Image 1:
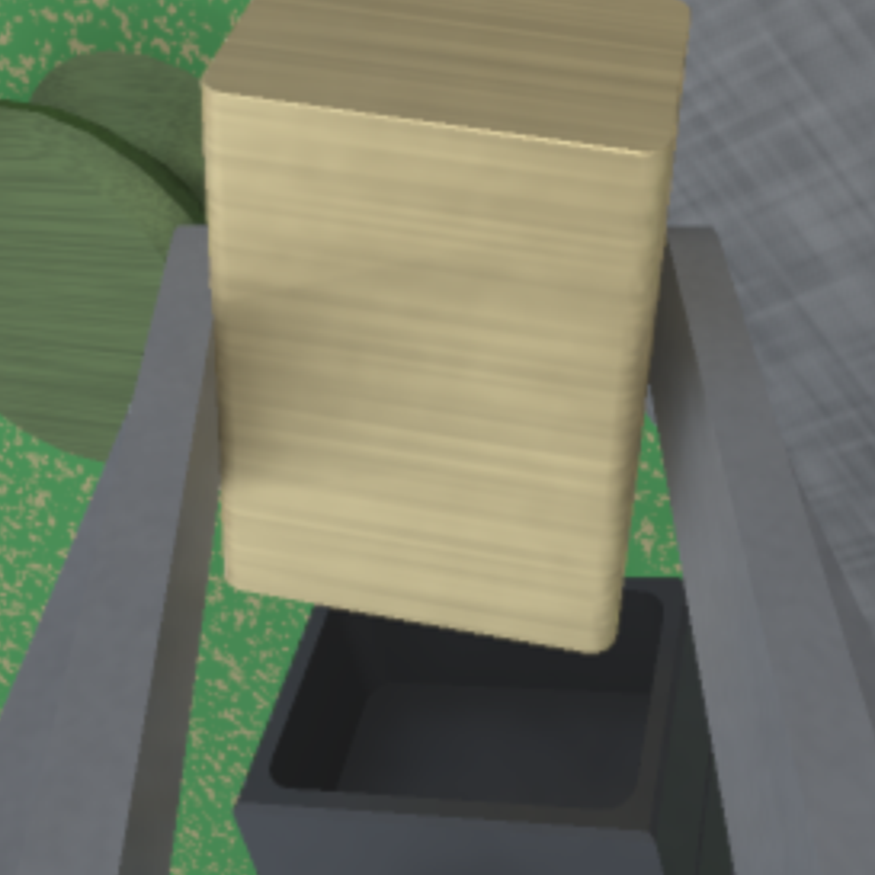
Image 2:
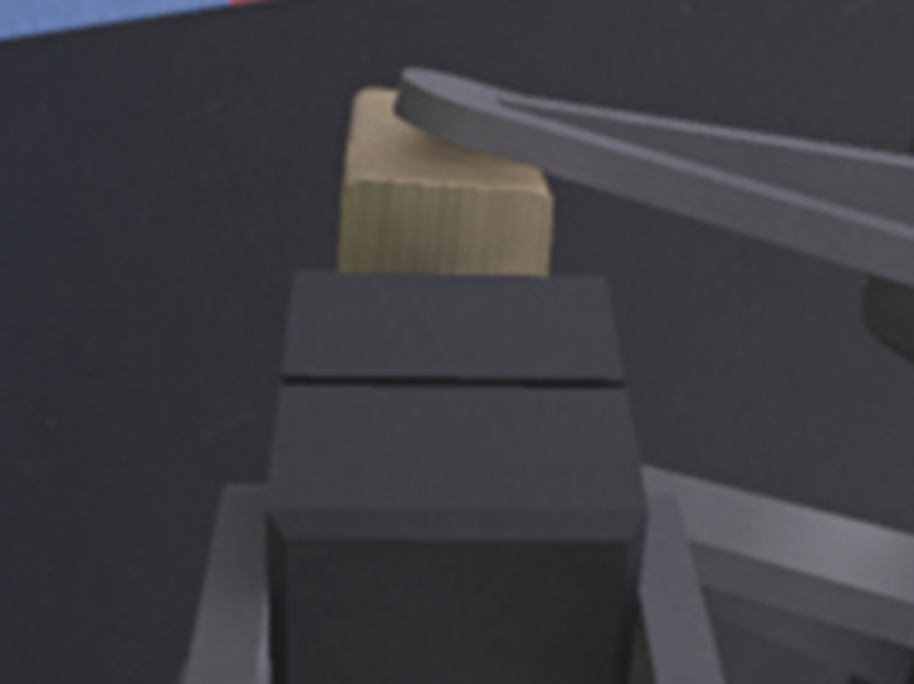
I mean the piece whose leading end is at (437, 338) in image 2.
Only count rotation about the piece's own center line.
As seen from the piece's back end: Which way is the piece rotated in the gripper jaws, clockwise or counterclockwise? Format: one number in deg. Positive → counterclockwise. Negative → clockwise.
-13.3
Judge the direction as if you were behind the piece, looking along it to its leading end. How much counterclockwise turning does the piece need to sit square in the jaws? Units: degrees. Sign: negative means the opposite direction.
13.3
